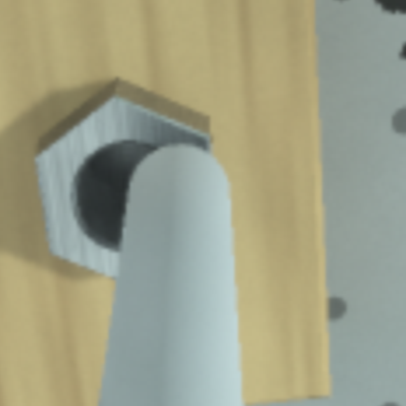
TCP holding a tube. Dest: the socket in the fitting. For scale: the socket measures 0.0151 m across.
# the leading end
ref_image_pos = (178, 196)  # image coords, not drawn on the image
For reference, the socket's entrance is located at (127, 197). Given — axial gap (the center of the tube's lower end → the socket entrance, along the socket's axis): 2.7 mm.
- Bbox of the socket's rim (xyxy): [76, 146, 179, 247]
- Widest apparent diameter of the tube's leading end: 103 px
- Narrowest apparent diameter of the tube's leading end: 100 px
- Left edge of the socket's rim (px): (76, 198)
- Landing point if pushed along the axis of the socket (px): (178, 189)
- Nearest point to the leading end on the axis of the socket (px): (127, 204)
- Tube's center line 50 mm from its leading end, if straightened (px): (181, 356)
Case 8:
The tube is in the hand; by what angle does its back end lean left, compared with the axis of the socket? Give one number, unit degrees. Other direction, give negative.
1.2
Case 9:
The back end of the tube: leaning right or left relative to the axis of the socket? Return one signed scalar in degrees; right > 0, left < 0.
-1.2
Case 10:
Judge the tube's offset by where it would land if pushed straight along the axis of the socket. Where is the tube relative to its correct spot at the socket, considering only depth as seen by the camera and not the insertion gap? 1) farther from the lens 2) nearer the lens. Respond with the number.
2
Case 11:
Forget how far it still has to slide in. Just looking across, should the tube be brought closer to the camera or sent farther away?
farther away
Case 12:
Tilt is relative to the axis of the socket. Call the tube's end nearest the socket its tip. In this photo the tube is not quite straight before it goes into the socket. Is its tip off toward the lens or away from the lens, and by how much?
Away from the lens, 6.0°
